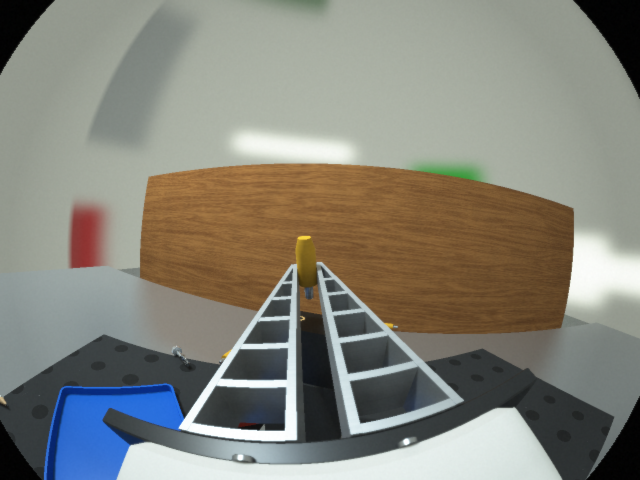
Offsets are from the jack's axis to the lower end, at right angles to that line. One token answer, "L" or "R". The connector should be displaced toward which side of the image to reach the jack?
L
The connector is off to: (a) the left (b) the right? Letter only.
b
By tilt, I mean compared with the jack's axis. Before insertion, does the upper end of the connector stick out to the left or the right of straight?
left
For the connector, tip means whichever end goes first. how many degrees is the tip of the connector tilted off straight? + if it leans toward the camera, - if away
-18°
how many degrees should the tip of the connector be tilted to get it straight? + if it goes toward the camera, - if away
+18°
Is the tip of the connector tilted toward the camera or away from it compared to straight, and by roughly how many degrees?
Away from the camera, 18°
